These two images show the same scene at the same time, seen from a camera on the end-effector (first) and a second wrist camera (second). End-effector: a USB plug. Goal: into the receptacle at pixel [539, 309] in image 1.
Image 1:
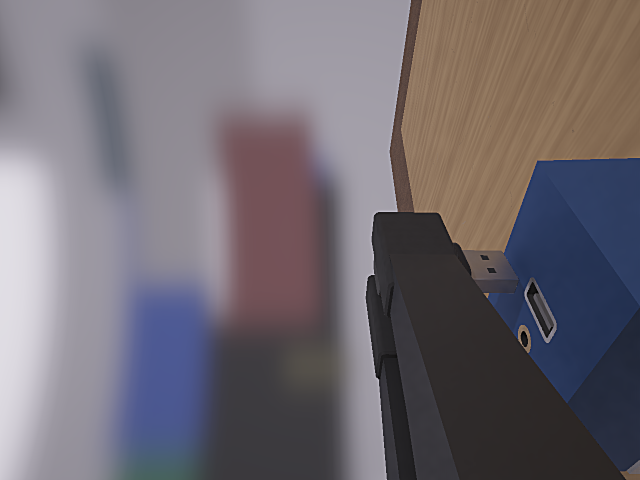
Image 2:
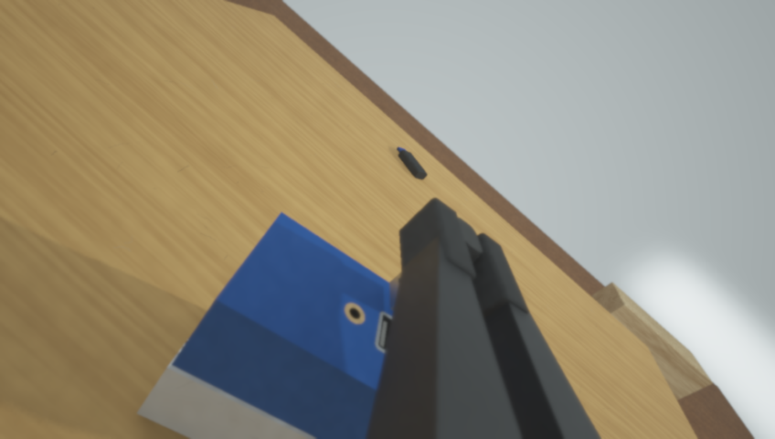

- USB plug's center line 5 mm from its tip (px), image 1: [488, 271]
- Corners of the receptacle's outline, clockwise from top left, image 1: [532, 280], [554, 325], [546, 339], [526, 294]
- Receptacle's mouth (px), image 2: [387, 333]
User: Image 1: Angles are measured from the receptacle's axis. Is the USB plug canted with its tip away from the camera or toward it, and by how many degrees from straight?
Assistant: Tip away from the camera, 2°
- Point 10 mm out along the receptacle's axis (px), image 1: [495, 310]
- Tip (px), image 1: [508, 271]
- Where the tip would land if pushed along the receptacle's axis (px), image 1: [519, 270]
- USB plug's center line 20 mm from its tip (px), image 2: [437, 261]
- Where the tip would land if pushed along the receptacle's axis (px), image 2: [389, 303]
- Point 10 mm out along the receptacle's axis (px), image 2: [408, 314]
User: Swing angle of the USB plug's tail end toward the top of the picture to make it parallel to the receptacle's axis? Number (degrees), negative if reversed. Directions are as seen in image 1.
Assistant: -2
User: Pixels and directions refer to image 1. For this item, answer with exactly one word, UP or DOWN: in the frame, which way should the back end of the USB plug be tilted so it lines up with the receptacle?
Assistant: DOWN
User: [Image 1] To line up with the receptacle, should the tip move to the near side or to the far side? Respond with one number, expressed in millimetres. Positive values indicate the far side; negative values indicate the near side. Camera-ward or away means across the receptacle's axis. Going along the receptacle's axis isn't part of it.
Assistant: -8.7
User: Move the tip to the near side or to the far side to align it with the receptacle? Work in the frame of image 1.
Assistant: Near side
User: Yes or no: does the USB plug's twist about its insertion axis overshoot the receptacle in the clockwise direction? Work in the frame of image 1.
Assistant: No
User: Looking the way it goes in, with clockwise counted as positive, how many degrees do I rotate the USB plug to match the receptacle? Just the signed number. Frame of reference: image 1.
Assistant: +8
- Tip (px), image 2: [394, 298]
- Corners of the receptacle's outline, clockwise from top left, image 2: [382, 313], [396, 322], [392, 354], [377, 346]
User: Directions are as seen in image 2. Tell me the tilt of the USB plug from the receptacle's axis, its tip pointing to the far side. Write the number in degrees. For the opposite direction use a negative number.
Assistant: -1
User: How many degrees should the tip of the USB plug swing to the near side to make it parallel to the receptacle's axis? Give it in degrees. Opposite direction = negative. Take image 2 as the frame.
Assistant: -1
